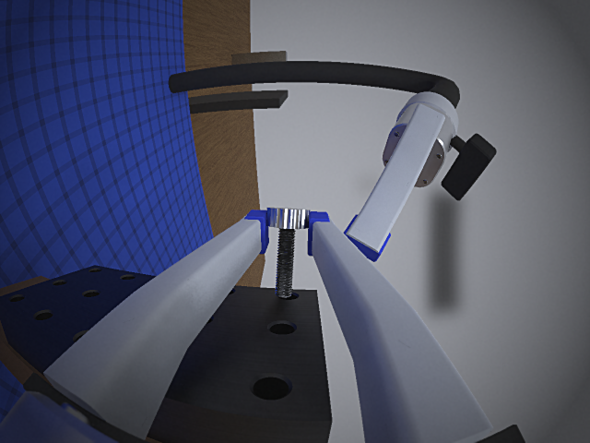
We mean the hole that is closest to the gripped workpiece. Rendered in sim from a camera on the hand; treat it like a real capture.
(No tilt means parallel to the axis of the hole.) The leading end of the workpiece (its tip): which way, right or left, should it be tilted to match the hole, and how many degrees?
Right, 2.1°
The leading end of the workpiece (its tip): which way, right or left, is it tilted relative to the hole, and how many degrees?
Left, 2.1°
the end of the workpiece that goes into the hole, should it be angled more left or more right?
right
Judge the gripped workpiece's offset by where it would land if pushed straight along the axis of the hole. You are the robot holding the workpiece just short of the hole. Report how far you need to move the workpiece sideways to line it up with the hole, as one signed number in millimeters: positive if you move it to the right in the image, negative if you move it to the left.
+2.9 mm
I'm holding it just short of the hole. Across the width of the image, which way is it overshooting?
To the left.
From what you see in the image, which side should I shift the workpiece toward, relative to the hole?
The right
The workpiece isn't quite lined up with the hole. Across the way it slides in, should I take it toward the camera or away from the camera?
away
